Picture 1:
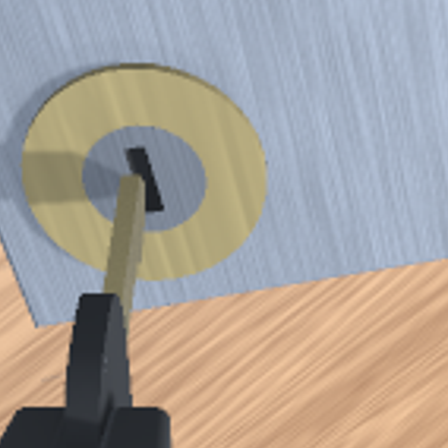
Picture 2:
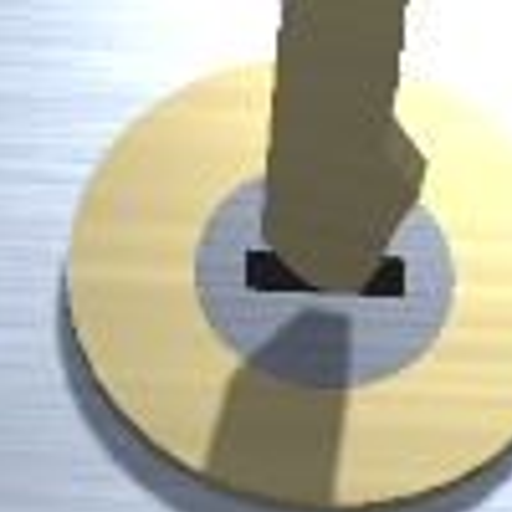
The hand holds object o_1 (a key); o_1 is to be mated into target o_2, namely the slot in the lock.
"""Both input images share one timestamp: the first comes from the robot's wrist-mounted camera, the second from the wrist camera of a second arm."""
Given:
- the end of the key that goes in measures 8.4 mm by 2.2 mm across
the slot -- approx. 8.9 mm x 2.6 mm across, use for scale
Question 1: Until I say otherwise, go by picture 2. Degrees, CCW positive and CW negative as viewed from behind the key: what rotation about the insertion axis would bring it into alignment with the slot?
12°
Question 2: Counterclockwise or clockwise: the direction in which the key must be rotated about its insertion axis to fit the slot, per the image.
counterclockwise
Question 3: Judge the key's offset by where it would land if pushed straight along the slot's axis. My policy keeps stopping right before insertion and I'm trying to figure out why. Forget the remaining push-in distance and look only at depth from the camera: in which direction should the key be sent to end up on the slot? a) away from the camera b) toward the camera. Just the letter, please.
a
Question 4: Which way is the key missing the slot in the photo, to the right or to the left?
It's missing it to the right.
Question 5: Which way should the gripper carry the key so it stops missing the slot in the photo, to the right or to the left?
It should carry it to the left.
